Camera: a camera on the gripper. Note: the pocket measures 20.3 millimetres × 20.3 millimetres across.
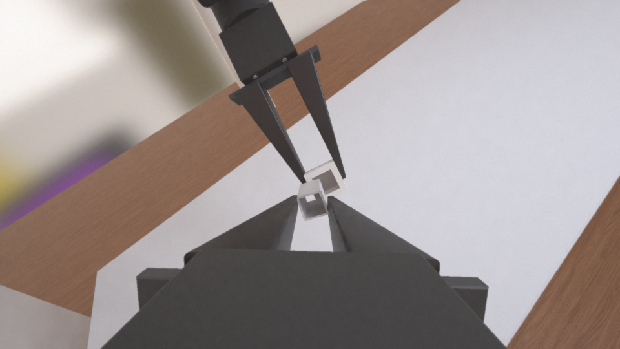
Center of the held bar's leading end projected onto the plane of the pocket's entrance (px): (312, 190)
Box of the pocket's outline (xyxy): [311, 169, 340, 197]
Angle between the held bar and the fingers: 1°
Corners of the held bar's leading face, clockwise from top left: (299, 184), (319, 178), (325, 197), (306, 204)

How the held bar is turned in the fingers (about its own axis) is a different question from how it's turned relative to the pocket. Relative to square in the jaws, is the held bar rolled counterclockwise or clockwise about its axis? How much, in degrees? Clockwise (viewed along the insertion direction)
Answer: Counterclockwise, 19°

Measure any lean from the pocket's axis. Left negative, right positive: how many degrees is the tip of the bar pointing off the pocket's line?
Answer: -3°

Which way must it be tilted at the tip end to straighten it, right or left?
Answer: right

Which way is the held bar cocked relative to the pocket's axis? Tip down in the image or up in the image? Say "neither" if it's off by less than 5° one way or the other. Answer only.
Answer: neither

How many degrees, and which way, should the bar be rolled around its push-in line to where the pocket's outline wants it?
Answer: 9° counterclockwise.
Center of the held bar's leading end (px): (312, 191)

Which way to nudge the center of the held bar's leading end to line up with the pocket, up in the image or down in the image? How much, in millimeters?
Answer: Up, 7.6 mm

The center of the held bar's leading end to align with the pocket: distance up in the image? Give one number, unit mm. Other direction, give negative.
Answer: 7.6
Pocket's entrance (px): (325, 183)
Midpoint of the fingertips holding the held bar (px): (312, 201)

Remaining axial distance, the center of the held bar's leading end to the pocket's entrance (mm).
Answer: Can't tell exactly from nearly end-on: probably 0 to 20 mm. A side view would settle it.

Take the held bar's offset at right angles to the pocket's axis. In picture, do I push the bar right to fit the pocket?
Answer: Yes

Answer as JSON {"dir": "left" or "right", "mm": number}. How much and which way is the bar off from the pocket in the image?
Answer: {"dir": "left", "mm": 12.4}
